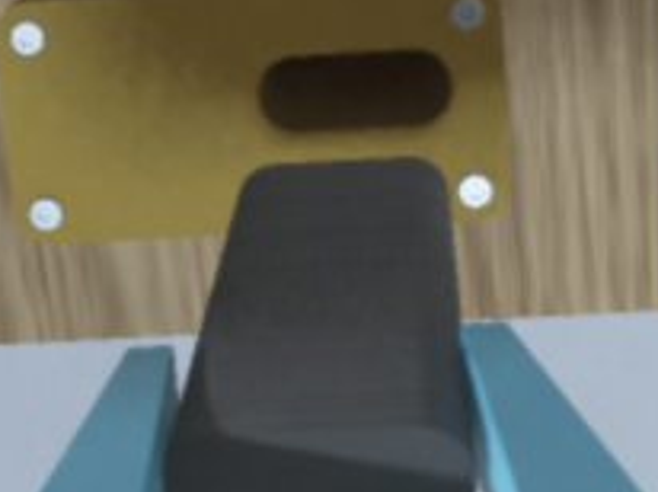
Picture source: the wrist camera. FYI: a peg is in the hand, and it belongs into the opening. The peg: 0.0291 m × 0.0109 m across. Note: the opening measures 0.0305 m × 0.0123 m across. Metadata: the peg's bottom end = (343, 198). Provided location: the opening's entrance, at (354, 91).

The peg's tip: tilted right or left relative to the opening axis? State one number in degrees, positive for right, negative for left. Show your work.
Tip at (343, 198)
50 mm back along its center line: (332, 320)
If it were straight, that would be at (332, 320)
The difference has a component of 0.0 px right
At about 8.86 px/mm, that's 0.0 / 8.86 = 0.0 mm
Its rear end leans asin(0.0 / 50) = 0° that way
=> 0

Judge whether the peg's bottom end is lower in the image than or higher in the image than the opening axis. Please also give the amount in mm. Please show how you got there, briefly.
Tip at (343, 198), opening at (354, 91)
Gap along the axis ≈ 38.6 mm
Pushed straight in, it lands at (349, 130)
Its miss has a component of 38.6 px down in the image
Scale that way ≈ 6.22 px/mm
Offset = 38.6 / 6.22 = 6.2 mm
=> Lower, 6.2 mm

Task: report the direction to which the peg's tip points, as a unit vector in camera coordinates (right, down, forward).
[0.03, -0.25, 0.97]

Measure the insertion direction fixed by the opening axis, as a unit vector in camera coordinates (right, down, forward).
[0.03, -0.25, 0.97]

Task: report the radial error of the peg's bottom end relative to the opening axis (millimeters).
6.2 mm
